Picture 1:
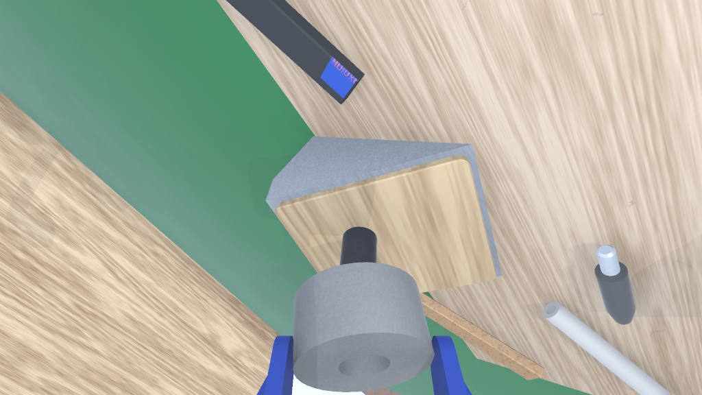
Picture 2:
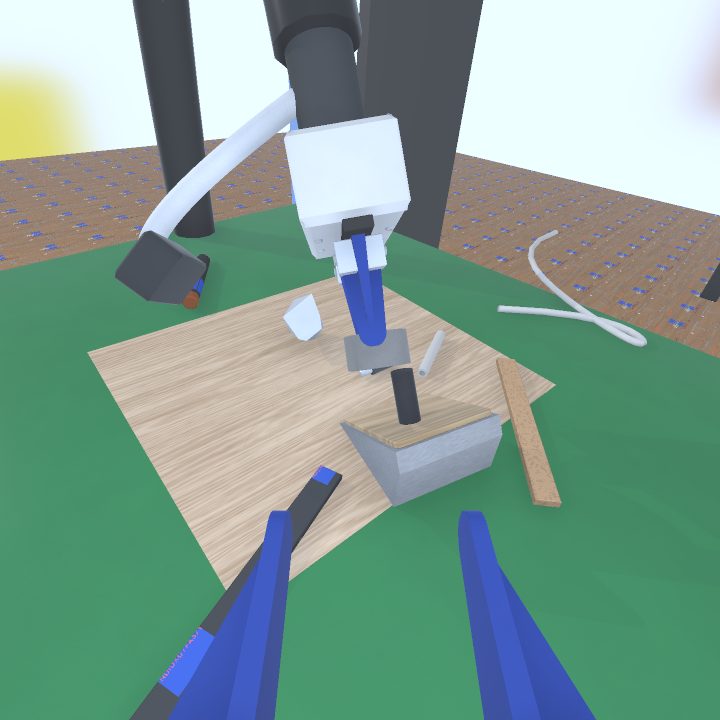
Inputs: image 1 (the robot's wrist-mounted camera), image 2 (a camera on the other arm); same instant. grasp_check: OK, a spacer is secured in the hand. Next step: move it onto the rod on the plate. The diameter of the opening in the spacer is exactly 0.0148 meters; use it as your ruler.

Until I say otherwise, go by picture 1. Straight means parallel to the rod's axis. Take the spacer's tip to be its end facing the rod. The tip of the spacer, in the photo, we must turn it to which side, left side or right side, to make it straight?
right

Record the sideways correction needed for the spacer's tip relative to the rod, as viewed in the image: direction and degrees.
Right, 9°

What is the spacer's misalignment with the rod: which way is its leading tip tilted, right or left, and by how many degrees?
Left, 9 degrees

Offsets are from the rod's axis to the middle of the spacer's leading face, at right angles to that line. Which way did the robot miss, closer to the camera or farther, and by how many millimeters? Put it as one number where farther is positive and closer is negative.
-13.3 mm

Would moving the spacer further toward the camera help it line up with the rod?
No

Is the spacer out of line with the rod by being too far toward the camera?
Yes

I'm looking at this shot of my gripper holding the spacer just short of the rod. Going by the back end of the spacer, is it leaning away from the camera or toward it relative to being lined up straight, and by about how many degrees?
Away from the camera, 2°

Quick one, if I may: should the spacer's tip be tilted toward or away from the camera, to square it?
Away
